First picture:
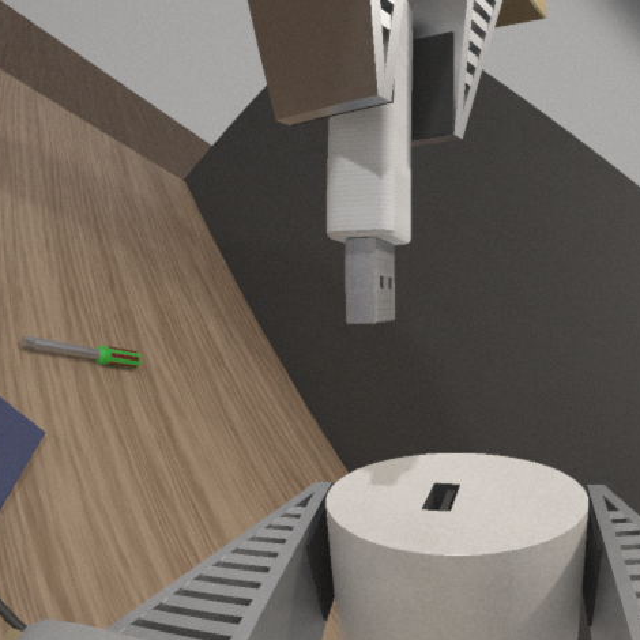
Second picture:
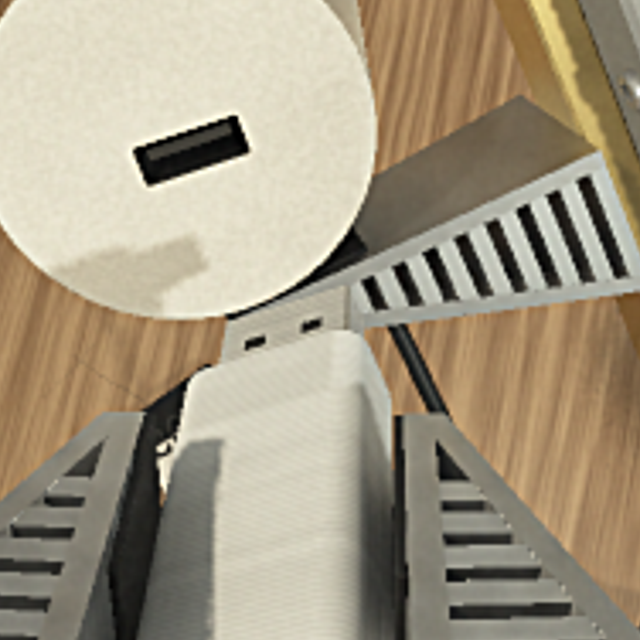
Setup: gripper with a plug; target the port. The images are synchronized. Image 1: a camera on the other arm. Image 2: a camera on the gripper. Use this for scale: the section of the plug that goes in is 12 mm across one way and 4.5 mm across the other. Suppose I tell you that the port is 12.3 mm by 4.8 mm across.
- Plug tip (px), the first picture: (372, 322)
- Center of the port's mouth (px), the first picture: (441, 496)
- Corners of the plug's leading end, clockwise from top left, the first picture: (345, 323), (368, 320), (395, 320), (376, 323)
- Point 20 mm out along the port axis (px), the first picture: (441, 381)
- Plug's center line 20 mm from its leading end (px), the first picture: (371, 187)
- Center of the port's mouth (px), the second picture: (191, 151)
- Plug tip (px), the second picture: (295, 322)
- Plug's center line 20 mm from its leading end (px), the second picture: (284, 447)
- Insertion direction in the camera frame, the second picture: [-0.03, -0.26, 0.97]
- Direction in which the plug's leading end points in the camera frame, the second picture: [0.02, -0.31, 0.95]
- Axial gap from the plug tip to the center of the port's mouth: 30.3 mm
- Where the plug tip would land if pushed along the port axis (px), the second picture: (294, 197)
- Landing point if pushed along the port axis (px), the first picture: (377, 513)
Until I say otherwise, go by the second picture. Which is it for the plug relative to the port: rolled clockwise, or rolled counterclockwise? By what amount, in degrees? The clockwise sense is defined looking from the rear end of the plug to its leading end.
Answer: 1° counterclockwise
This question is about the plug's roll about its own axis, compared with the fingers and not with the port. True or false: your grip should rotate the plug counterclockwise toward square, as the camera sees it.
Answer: False
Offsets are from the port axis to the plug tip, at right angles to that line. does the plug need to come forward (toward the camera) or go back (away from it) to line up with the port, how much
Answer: forward, 4.4 mm
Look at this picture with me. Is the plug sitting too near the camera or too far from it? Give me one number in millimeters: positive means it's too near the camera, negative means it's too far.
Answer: -4.4 mm
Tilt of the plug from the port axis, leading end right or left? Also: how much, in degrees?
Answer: 3° right
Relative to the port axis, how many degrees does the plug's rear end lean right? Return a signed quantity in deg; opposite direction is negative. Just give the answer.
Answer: -3
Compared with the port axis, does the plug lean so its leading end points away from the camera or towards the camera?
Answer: Towards
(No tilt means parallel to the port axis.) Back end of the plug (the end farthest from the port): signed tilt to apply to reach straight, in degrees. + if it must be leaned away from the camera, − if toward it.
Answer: -3°
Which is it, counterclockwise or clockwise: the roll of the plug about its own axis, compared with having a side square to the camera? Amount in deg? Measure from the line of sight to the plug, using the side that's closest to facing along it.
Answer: 26° counterclockwise
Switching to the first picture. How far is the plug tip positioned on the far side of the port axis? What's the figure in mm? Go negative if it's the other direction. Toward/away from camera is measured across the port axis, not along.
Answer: -6.6
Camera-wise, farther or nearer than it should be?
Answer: Nearer
